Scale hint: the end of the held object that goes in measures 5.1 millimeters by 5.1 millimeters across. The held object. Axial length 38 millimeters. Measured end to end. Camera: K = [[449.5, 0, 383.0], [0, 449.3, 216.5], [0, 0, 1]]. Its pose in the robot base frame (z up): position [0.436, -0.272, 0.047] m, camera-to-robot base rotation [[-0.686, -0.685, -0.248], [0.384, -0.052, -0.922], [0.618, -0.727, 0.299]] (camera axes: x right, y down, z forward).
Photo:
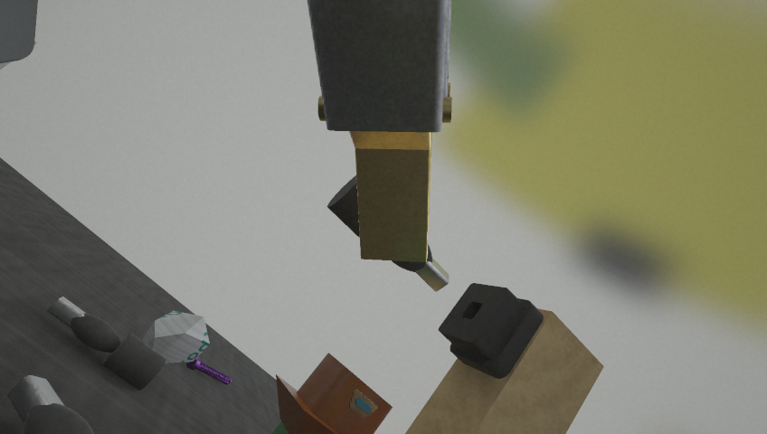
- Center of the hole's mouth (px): (471, 310)
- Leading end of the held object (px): (442, 283)
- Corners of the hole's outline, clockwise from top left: (471, 301), (483, 303), (471, 319), (460, 316)
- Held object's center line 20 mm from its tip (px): (392, 234)
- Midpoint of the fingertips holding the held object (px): (397, 238)
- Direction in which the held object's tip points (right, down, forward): [0.69, 0.68, 0.25]
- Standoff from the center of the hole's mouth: 13.0 mm
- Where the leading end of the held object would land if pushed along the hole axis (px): (472, 312)
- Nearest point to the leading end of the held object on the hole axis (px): (442, 280)
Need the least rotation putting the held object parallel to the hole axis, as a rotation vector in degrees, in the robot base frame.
[0, 0, 0]
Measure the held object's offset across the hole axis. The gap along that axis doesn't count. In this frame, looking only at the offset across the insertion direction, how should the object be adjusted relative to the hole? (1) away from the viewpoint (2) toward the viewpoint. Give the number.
1
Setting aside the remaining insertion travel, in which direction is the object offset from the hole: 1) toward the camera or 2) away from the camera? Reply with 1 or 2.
1
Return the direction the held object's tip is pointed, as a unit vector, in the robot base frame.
[-1.00, 0.00, 0.00]
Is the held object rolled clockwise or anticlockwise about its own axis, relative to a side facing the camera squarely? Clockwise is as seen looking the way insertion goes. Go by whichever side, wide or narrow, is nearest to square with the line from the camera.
Clockwise
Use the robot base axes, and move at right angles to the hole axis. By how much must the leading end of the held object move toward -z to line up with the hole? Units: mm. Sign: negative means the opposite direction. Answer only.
-0.7
